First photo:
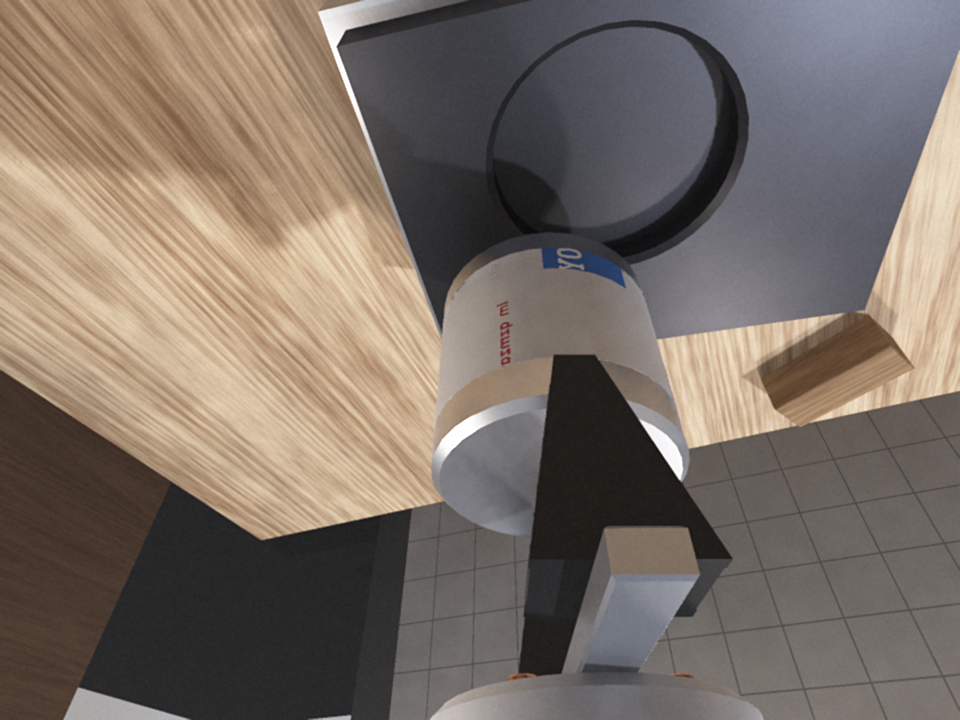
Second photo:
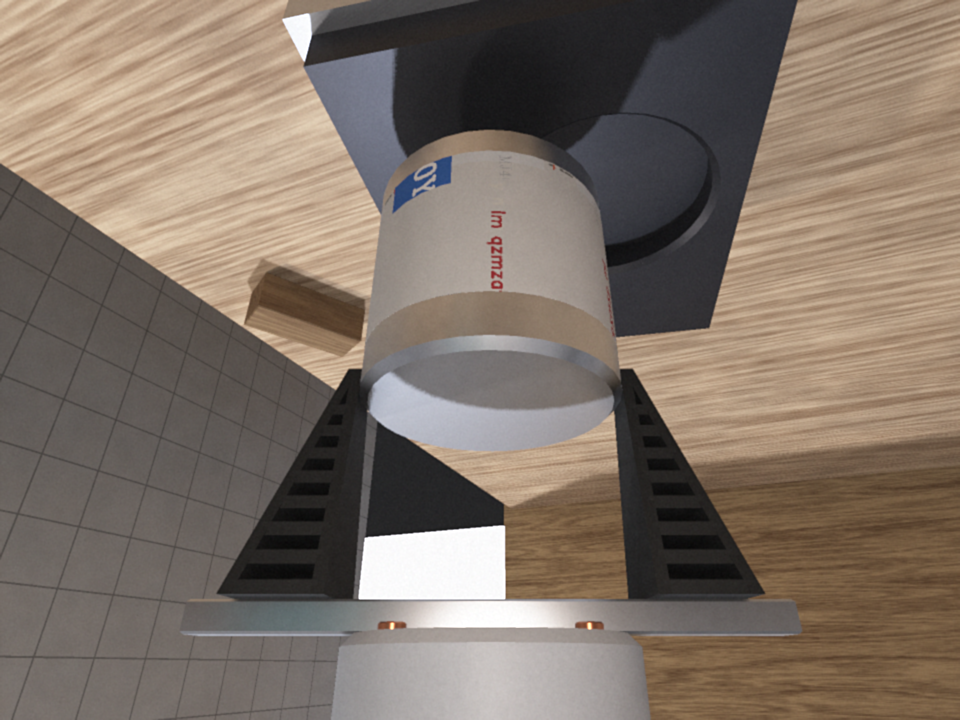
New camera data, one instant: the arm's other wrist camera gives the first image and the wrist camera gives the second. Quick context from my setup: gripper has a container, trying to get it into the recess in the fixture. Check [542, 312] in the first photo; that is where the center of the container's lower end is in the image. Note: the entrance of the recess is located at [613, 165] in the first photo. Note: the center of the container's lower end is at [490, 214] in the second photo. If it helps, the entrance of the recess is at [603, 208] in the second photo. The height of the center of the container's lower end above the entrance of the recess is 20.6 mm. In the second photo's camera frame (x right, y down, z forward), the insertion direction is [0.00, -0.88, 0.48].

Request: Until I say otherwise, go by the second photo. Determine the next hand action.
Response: Shift the container 33.6 mm right and 24.2 mm away from the camera. Then guide it straight in.
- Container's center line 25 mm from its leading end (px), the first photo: [548, 373]
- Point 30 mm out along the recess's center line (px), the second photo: [612, 283]
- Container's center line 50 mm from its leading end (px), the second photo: [490, 373]
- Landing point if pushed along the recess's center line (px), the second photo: [490, 162]
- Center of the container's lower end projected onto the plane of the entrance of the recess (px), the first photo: [538, 270]
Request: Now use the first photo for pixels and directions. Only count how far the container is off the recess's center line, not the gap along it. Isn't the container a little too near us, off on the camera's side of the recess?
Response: No
